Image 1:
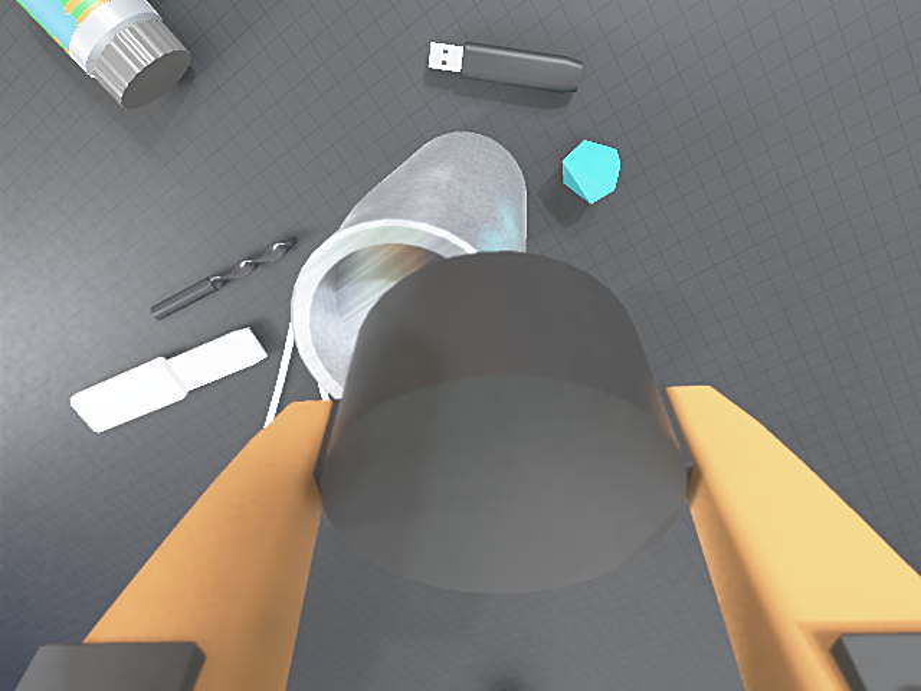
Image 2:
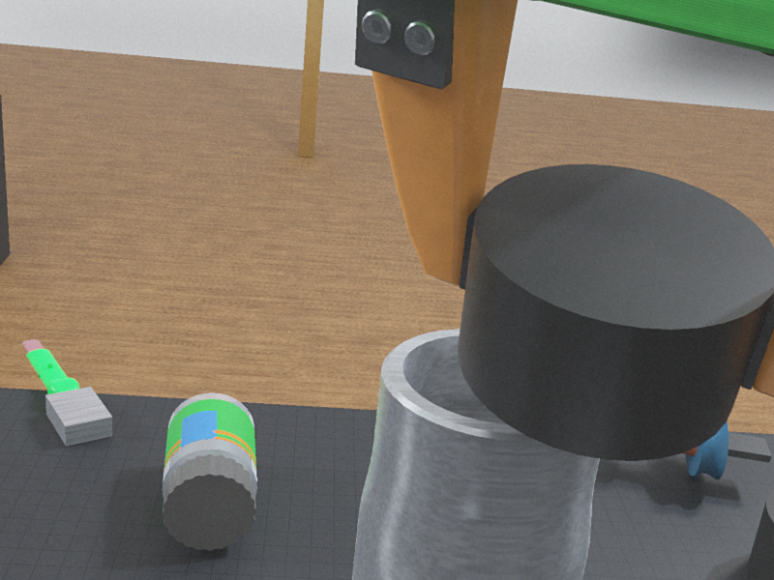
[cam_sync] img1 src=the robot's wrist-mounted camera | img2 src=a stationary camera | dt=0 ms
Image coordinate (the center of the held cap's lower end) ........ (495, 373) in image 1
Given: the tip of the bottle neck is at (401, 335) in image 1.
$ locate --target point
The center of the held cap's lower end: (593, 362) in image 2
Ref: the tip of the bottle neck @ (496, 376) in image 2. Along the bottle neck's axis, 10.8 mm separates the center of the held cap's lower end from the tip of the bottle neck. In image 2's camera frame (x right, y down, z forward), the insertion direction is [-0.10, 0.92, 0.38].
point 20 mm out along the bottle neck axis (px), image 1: (378, 384)
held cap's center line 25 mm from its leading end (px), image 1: (499, 482)
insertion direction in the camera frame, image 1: [0.11, -0.46, 0.88]
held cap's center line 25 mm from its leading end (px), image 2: (619, 257)
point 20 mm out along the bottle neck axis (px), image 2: (509, 289)
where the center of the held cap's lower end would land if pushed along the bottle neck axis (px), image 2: (584, 410)
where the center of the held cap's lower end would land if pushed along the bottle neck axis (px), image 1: (497, 347)
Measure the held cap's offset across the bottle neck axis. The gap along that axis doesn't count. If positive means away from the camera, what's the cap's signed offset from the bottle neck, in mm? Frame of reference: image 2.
-7.8 mm
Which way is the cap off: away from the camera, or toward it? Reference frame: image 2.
toward
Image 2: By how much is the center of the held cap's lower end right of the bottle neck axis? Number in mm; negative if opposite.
18.8
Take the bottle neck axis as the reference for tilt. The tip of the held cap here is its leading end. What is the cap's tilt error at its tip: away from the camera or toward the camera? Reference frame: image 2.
The tip is off by 13.2° away from the camera.
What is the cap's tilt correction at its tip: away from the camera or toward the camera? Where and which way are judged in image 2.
The tip needs 13.2° toward the camera.
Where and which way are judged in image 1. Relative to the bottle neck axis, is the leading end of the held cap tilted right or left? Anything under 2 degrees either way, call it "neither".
left
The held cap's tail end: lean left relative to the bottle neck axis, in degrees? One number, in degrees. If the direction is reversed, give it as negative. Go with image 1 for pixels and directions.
-7.8
